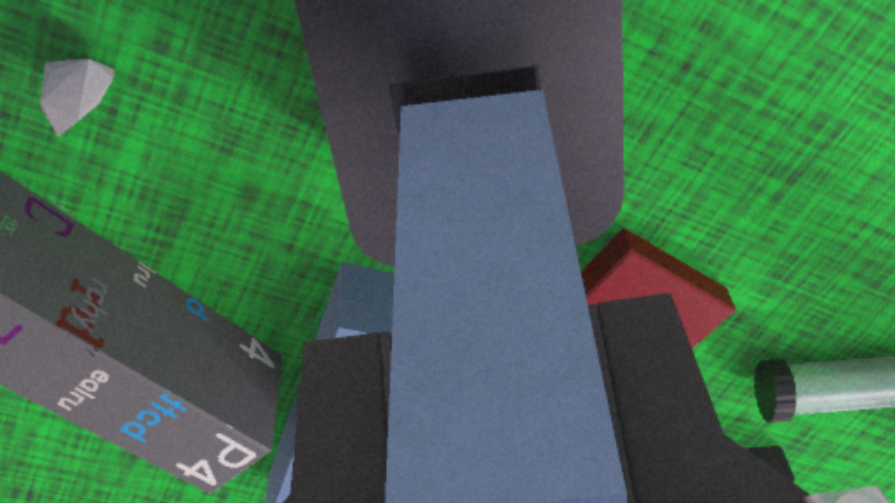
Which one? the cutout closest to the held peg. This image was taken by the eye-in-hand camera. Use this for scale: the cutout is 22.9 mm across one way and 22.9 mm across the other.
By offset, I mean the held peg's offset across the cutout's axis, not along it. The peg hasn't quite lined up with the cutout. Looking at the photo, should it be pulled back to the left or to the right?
It should be pulled back to the left.
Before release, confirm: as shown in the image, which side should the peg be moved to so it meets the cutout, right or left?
Left
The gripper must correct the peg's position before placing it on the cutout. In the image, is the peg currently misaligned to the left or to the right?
To the right
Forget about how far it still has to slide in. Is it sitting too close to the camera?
Yes
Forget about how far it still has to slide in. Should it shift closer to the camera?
No
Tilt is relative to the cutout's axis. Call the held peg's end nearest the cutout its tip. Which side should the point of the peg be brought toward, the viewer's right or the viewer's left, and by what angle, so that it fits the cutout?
The viewer's left, 2.0°
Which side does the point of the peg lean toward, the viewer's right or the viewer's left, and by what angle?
The viewer's right, 2.0°
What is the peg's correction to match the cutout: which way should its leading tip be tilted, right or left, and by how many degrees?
Left, 2.0 degrees
